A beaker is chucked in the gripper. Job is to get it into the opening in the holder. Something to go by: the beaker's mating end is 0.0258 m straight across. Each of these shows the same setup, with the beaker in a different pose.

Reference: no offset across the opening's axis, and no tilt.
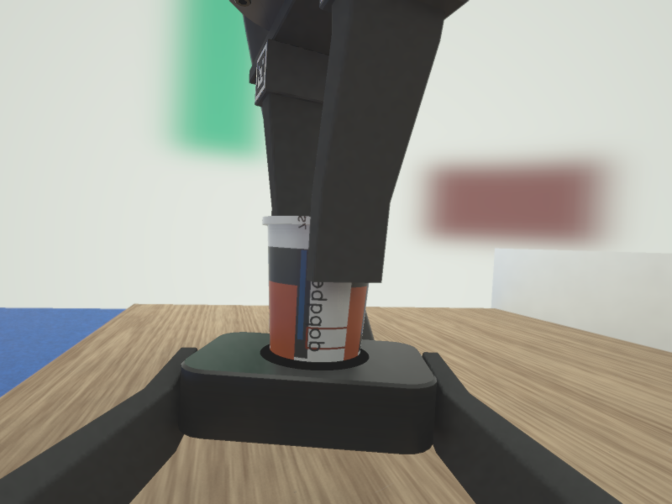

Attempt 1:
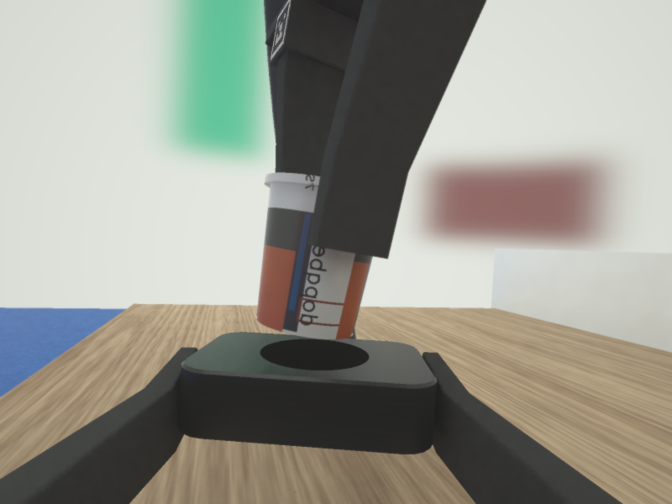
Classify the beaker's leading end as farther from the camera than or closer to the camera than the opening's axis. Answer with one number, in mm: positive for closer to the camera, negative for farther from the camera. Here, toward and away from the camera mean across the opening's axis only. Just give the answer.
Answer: 8
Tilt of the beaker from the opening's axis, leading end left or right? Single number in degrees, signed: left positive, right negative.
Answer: 7
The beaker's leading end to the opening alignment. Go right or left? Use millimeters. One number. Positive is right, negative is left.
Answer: 3
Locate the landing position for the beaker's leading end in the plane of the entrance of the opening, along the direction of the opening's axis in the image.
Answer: (303, 360)

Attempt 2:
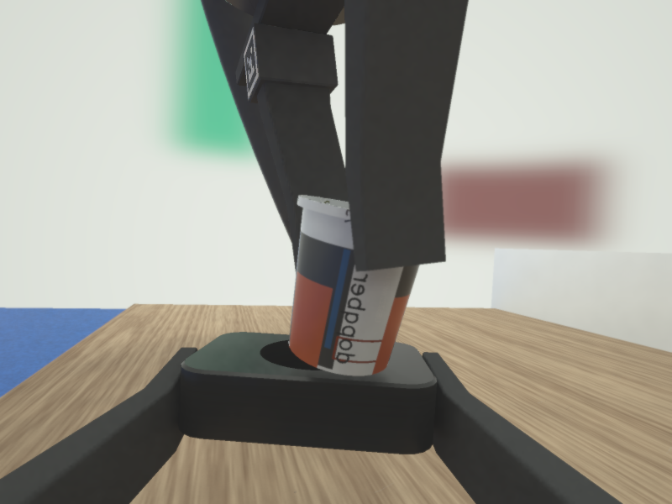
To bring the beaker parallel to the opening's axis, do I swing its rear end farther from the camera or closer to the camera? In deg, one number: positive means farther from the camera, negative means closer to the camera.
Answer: 9
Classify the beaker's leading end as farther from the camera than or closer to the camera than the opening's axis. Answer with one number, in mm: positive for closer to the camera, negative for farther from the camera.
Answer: 12
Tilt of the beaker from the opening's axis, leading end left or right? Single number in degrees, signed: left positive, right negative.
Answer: 8
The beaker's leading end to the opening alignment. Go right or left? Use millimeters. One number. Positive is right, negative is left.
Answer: -6
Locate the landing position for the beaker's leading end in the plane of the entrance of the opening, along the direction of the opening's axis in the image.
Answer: (337, 367)

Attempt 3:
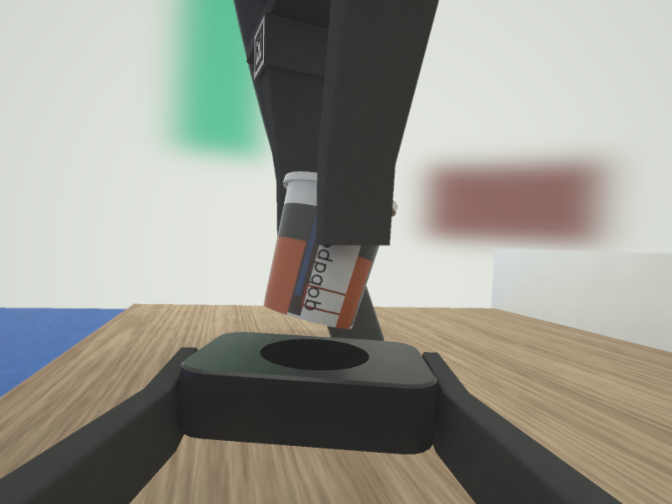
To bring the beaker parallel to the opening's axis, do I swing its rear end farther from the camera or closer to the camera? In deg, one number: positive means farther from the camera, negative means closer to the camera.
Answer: -5
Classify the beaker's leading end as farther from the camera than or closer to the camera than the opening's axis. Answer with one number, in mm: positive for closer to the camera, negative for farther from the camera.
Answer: 1
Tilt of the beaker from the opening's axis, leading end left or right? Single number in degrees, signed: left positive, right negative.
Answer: 12
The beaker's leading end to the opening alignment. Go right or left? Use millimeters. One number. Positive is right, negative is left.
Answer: 3
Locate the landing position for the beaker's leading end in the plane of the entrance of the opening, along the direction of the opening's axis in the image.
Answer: (305, 353)

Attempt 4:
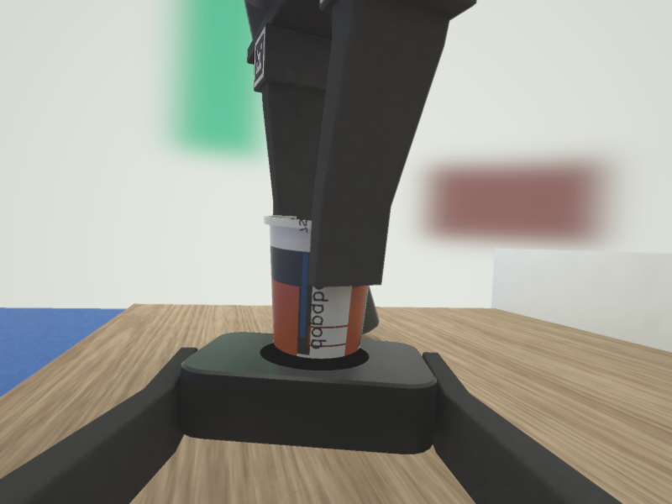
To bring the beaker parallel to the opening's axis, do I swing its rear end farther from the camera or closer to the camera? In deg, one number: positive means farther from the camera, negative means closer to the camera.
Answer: 6
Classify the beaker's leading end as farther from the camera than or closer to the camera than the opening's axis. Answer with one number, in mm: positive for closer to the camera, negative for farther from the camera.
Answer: -4
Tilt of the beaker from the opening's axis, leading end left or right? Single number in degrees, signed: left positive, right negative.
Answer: 0
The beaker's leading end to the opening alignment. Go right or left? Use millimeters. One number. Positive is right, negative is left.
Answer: 0
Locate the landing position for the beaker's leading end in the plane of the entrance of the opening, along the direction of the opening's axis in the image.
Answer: (316, 348)

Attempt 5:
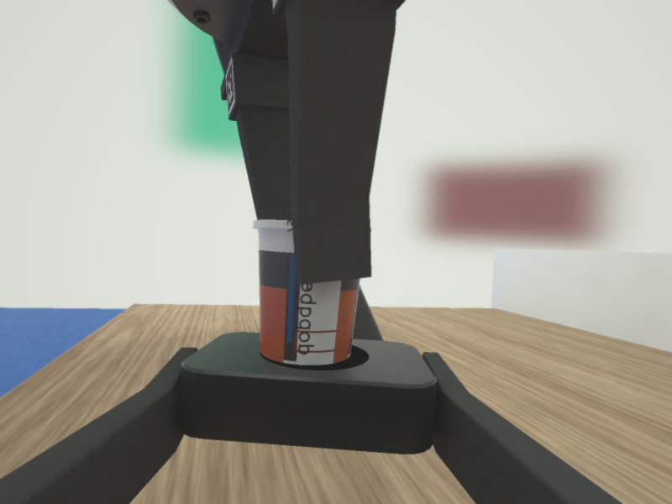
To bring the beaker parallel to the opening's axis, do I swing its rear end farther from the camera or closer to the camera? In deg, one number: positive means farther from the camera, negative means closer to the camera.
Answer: 0
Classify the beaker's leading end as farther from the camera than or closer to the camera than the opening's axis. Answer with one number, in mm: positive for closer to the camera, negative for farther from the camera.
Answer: -1
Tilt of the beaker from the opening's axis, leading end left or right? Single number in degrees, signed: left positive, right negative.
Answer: 0
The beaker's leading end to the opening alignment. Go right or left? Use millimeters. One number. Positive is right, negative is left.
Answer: 3
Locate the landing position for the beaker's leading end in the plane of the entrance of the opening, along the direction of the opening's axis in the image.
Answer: (305, 351)

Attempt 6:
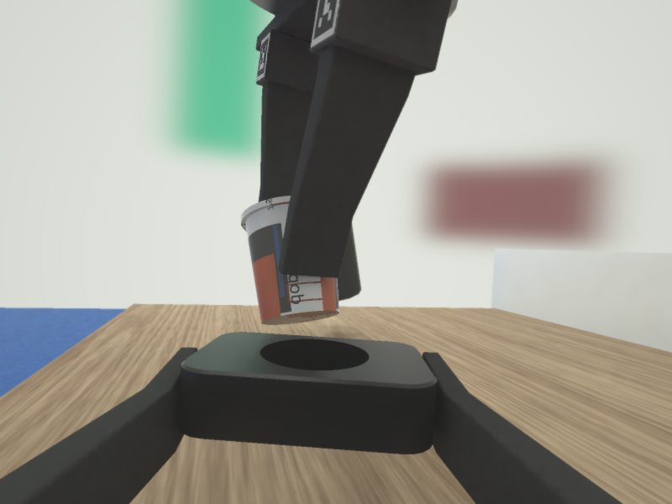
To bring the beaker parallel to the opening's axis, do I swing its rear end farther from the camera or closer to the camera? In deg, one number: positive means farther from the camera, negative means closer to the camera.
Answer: -18
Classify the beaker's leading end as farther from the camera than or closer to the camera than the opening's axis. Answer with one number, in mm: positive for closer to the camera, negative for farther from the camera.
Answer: -17
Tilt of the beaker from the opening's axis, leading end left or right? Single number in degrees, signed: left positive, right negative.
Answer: -10
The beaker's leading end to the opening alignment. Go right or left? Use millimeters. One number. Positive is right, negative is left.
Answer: 5
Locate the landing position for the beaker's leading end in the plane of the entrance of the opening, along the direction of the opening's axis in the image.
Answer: (299, 337)

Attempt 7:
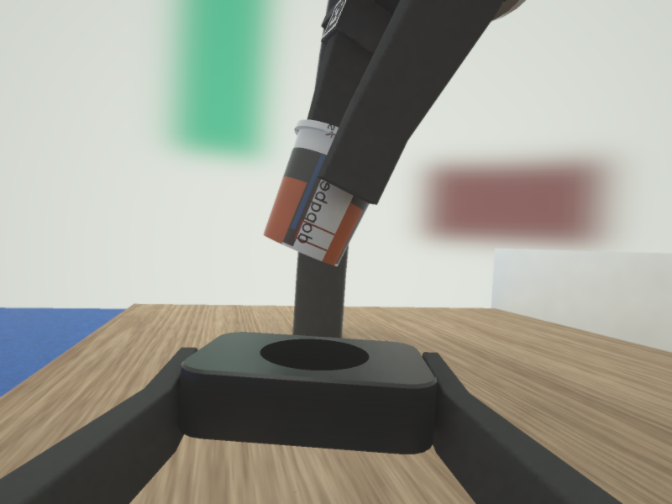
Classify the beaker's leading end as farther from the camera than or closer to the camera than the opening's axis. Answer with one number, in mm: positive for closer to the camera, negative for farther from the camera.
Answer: -15
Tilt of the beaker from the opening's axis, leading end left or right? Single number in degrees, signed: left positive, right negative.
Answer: 20
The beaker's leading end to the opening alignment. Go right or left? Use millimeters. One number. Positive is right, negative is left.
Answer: 6
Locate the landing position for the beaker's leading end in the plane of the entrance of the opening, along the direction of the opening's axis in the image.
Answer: (295, 338)
